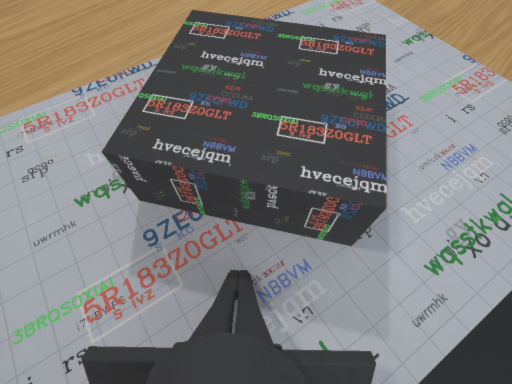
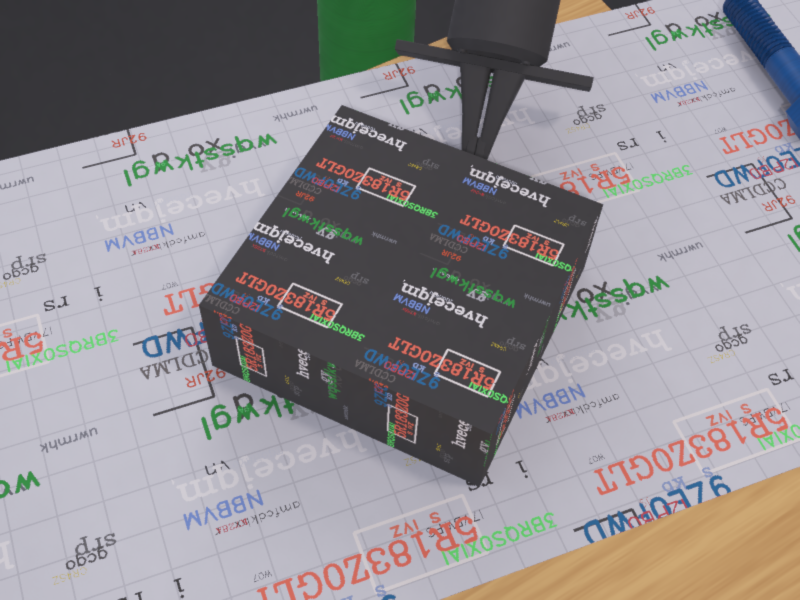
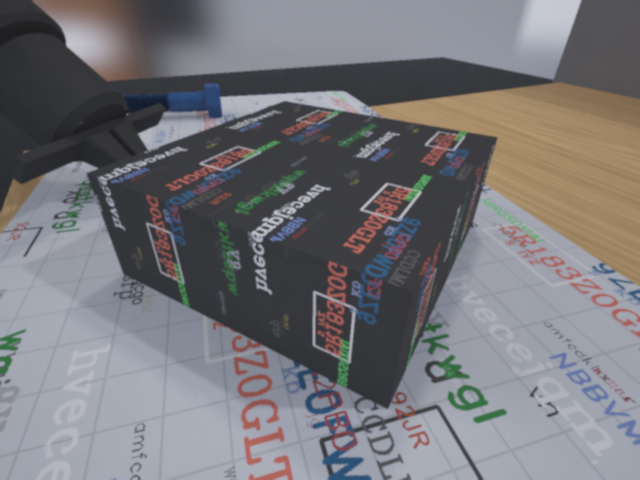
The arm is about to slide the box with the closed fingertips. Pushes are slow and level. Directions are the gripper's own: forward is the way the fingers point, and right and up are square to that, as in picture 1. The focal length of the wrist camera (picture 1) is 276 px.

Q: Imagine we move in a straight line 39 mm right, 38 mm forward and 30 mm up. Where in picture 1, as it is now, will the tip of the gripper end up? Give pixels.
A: [302, 200]

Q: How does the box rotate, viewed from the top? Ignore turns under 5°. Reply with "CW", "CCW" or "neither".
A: CCW
